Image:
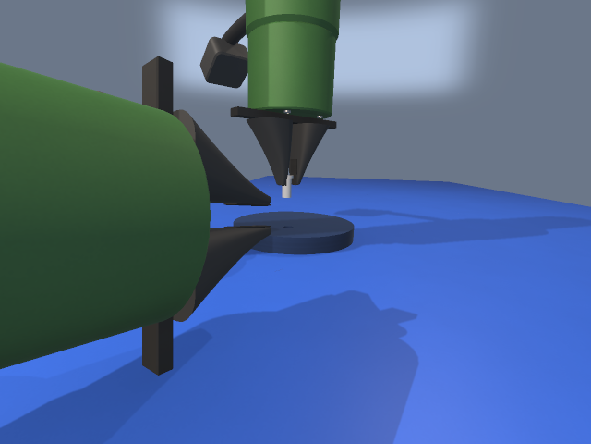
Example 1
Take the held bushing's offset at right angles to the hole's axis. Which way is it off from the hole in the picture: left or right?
Left

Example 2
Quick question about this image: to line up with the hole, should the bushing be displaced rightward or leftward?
It should be displaced rightward.

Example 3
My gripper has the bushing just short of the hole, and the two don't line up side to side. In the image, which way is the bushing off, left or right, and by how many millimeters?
Left, 2 mm
